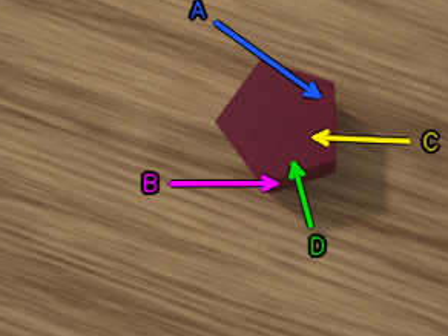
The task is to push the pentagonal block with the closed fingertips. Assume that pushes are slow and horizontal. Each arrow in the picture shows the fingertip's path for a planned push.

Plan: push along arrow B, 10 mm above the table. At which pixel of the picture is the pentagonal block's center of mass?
[284, 130]

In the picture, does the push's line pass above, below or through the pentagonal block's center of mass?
Below it

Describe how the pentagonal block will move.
It slides, and turns counterclockwise by about 25° (seen from above).
